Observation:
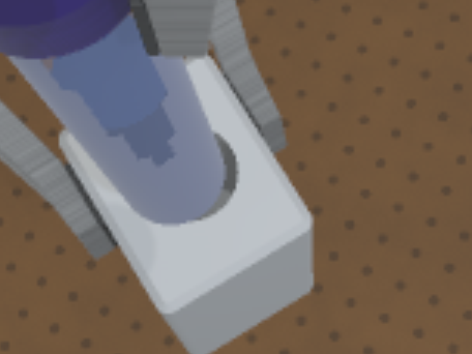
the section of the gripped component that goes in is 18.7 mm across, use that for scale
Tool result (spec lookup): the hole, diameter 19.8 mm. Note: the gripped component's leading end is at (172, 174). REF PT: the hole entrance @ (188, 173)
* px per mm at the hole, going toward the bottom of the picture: 4.9
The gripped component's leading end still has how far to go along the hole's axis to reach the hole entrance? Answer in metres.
Unclear when looking along the axis: probably 0.0140 to 0.0440 m. A look from the side would settle it.
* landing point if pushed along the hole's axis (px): (187, 210)
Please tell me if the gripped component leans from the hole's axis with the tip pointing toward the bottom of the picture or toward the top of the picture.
up
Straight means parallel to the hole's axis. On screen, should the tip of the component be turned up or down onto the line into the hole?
down
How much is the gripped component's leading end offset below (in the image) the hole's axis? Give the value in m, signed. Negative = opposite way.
0.0077
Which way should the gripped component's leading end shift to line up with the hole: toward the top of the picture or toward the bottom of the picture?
up
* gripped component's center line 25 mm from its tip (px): (153, 141)
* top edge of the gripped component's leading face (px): (173, 128)
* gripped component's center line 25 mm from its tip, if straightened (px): (157, 137)
